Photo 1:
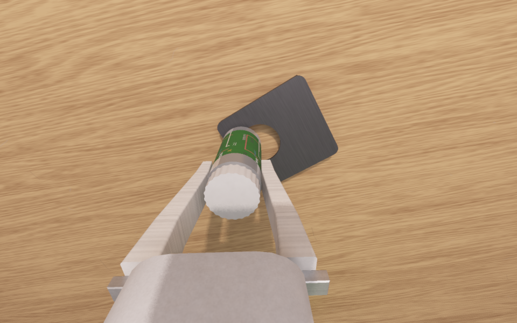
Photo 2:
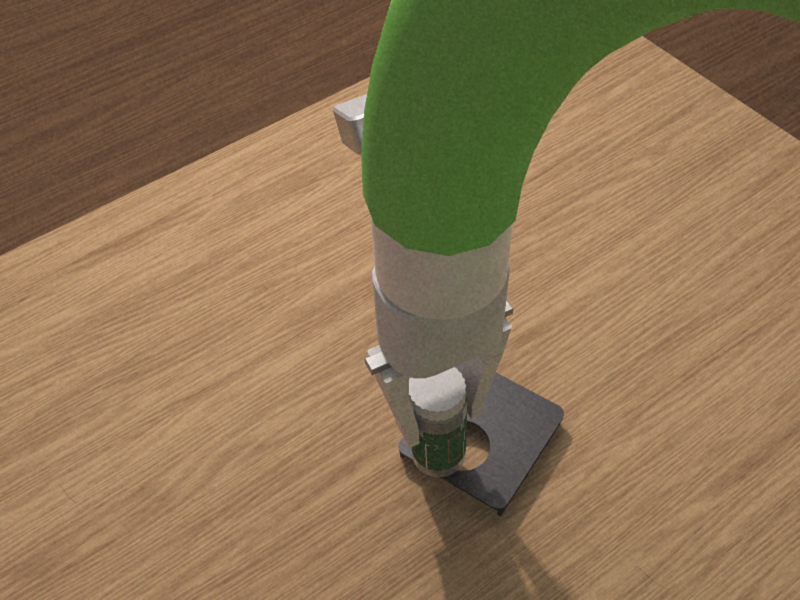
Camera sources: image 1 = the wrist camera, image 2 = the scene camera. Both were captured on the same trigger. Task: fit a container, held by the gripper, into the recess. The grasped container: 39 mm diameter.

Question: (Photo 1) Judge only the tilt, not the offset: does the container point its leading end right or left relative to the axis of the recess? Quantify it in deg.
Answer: 1° right

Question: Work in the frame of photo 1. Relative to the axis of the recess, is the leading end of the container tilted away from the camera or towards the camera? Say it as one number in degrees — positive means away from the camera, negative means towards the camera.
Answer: 0
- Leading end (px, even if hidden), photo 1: [242, 144]
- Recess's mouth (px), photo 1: [260, 143]
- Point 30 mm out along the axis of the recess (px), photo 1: [260, 155]
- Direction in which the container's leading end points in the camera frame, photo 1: [0.00, -0.44, 0.90]
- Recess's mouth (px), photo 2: [461, 444]
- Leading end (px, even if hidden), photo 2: [438, 453]
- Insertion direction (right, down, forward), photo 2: [0.04, 0.61, 0.79]
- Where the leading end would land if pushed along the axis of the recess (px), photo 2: [438, 454]
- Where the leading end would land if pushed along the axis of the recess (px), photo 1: [242, 143]

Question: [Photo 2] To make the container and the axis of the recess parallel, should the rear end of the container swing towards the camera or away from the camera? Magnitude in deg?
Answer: 1° away

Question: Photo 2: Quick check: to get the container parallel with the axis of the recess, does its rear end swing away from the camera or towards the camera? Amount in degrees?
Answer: 1° away
